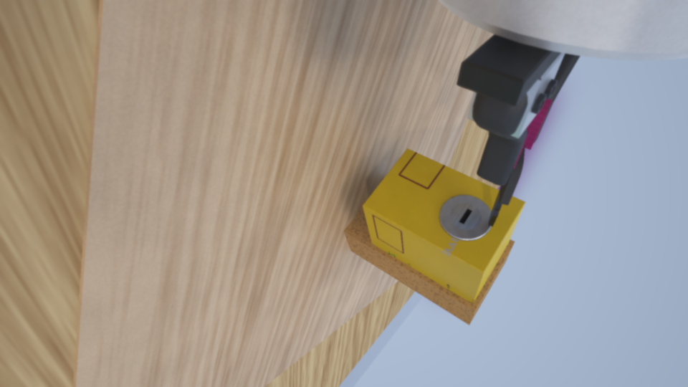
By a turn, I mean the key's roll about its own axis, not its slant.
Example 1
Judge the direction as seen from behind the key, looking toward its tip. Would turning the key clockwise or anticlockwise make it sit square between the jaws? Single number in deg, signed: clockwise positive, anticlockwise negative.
19
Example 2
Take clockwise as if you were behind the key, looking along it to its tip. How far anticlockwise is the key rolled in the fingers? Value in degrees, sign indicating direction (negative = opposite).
19
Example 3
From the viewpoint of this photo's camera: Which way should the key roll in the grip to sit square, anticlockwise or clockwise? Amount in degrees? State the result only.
19 degrees clockwise
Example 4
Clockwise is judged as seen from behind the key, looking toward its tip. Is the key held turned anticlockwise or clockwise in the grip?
Anticlockwise
